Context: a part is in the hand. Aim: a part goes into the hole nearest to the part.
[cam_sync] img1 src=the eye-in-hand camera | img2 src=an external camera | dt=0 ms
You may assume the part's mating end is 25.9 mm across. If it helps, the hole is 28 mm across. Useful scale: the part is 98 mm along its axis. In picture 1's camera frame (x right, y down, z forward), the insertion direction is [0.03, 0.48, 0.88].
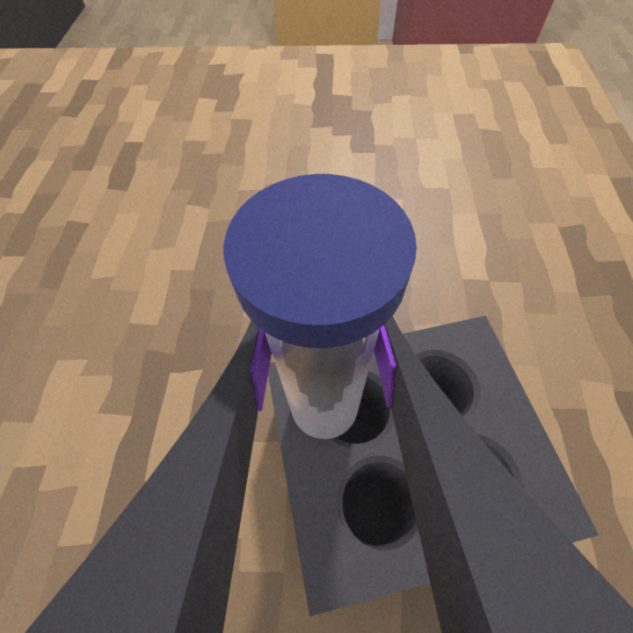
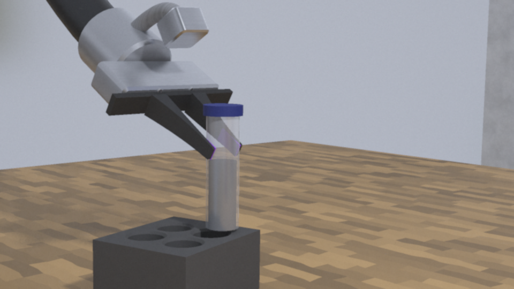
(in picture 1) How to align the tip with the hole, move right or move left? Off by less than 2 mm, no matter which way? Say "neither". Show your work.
Tip at [324, 405], hole at [355, 406]
Gap along the axis ≈ 1.8 mm
Pushed straight in, it lands at [324, 406]
Its miss has a component of 30.4 px left
Scale that way ≈ 2.54 px/mm
Offset = 30.4 / 2.54 = 12.0 mm
=> right
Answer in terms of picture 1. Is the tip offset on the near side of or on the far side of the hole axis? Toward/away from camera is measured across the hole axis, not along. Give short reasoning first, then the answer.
Picture 1: tip at [324, 405], hole at [355, 406]
Picture 2: tip at [222, 228], hole at [210, 233]
Let g be the gap along the axis, d the offset away from picture 1's camera, and s the offset to the right in picture 1
s ≈ -12.0 mm
In picture 1 it looks -2.7 mm out along the axis: 0.27 g + 0.95 d + 0.14 s = -2.7
In picture 2 it looks 3.7 mm out along the axis: 0.97 g - 0.19 d - 0.13 s = 3.7
Solving: g = 1.9 mm, d = -1.6 mm
=> near side
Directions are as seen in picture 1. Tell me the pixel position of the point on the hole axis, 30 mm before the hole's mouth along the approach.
[360, 381]
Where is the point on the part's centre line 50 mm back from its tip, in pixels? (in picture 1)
[322, 355]
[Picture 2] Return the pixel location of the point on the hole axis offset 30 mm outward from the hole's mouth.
[211, 195]
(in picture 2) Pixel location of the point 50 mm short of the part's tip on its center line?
[222, 165]
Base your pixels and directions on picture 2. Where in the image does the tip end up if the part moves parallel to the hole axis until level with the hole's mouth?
[222, 230]
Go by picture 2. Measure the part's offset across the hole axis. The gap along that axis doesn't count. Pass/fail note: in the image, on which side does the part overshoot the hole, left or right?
Right
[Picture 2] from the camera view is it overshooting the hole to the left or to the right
to the right
